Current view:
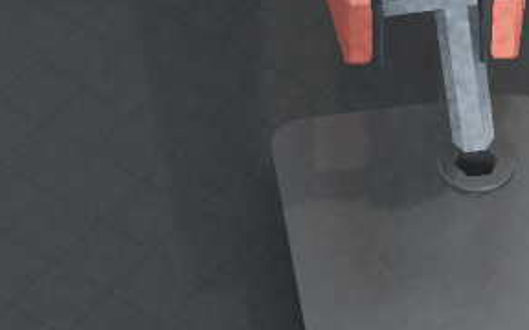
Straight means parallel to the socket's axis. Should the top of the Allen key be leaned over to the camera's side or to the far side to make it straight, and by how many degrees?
To the camera's side, 4 degrees.

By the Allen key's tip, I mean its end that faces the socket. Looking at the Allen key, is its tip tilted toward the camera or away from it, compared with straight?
toward

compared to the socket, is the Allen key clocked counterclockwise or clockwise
clockwise

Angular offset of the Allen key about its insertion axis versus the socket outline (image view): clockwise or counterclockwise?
clockwise

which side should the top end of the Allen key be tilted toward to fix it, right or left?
right

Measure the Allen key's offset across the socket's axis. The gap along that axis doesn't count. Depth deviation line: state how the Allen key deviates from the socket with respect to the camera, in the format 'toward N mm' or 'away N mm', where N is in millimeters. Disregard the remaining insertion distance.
away 3 mm
